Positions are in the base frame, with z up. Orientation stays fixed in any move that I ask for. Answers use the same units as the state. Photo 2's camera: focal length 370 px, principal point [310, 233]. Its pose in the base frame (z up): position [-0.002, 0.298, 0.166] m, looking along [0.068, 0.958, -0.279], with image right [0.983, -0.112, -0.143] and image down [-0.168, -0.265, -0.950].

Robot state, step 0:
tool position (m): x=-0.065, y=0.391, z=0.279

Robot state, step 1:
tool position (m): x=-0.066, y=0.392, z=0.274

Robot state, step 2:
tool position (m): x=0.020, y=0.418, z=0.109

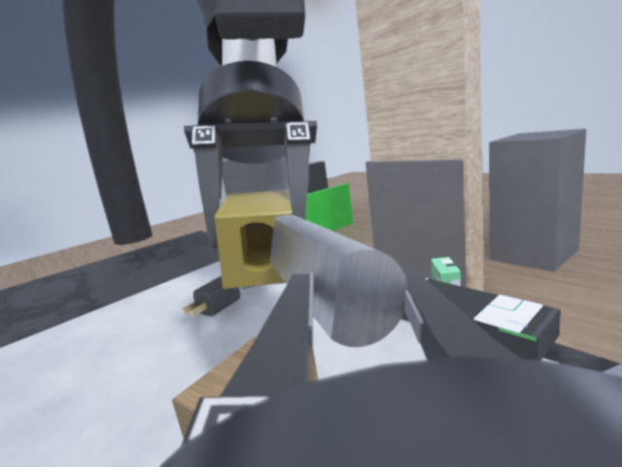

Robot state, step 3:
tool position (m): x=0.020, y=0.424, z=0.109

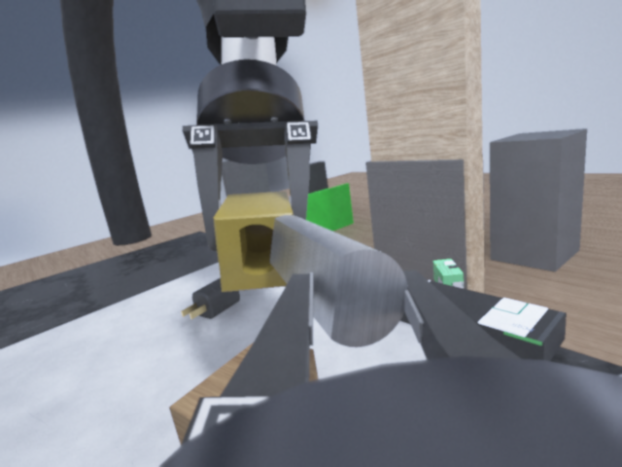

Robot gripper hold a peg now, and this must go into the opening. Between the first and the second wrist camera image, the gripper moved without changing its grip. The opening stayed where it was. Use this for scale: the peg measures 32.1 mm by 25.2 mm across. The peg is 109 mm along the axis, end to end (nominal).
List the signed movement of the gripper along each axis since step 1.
x=0.086, y=0.032, z=-0.165
